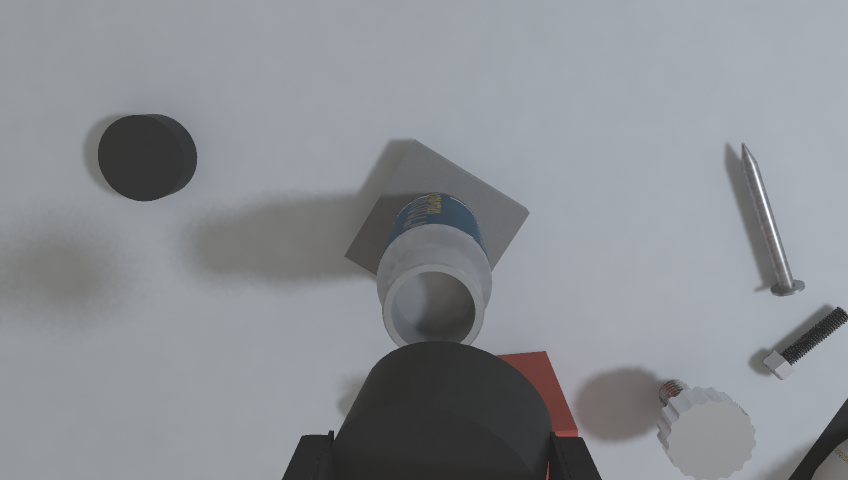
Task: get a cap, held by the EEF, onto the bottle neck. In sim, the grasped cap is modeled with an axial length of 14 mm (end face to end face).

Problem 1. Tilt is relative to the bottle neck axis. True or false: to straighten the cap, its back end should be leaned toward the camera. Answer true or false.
true

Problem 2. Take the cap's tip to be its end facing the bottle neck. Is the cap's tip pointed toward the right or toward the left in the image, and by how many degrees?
Toward the right, 14°

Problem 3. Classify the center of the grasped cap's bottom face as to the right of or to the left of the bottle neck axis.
Right

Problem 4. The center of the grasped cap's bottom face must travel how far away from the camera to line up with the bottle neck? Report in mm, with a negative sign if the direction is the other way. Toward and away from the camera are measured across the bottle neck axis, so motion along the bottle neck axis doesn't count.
-0.4

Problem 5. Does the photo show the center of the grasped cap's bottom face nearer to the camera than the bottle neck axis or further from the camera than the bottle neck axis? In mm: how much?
Further, 0.4 mm

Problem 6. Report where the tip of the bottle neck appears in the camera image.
(433, 312)

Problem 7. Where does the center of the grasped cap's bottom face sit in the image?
(454, 418)

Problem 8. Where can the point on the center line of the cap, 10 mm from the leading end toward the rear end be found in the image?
(438, 469)

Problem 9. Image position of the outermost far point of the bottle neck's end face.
(433, 358)

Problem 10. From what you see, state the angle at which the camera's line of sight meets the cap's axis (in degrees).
45 degrees

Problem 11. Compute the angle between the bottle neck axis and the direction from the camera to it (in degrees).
18 degrees

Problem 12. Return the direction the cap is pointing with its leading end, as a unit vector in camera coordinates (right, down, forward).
[0.26, -0.47, 0.84]

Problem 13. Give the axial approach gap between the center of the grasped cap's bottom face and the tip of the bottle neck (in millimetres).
49.9 mm

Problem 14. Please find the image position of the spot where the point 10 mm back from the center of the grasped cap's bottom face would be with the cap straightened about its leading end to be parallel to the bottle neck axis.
(455, 453)

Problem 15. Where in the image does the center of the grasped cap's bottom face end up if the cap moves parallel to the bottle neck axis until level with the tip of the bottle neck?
(450, 314)
